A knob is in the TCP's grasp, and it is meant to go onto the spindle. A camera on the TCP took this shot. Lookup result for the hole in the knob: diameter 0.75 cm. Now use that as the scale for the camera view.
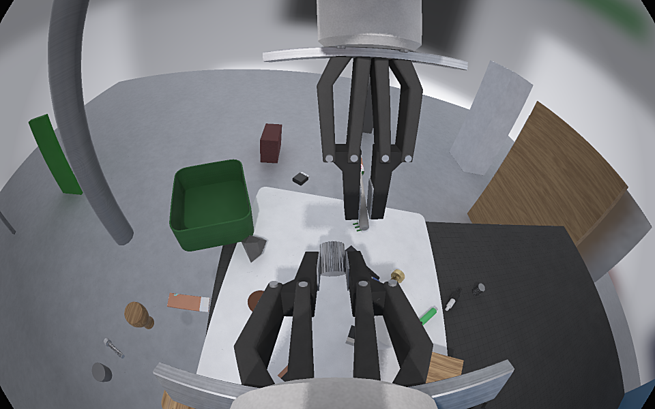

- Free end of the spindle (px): (364, 228)
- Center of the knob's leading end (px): (331, 245)
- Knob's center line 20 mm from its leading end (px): (333, 272)
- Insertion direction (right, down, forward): [-0.01, -0.78, 0.62]
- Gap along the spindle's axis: 11.7 mm
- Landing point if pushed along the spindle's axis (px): (331, 231)
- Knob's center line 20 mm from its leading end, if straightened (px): (332, 271)

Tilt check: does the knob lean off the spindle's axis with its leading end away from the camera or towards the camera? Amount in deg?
Towards, 10°

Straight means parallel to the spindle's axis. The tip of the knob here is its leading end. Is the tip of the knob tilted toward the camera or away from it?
toward

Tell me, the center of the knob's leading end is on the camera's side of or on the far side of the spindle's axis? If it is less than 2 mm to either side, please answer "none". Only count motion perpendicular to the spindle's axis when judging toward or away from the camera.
none

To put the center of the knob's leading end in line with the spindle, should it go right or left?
Right
